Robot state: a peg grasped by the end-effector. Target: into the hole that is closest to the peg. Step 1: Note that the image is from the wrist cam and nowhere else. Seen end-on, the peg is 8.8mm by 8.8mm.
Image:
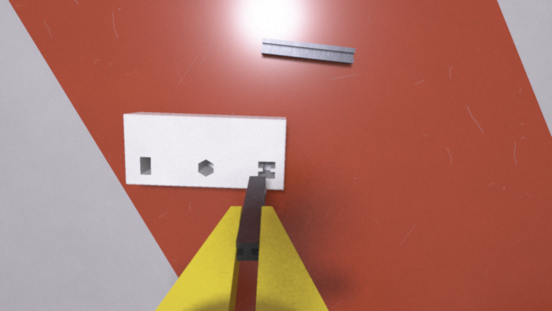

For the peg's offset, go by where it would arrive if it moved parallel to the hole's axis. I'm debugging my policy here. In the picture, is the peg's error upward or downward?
Downward

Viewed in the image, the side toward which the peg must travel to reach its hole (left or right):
Right

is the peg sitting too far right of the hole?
no

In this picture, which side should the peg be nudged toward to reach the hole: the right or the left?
It should be nudged toward the right.

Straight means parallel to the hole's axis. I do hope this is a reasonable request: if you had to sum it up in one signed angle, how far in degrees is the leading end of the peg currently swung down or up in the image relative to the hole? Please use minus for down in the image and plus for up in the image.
+14°

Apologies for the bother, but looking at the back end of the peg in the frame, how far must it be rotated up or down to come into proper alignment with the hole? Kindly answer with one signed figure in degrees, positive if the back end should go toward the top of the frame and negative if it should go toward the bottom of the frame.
+14°

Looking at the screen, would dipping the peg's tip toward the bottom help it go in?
Yes
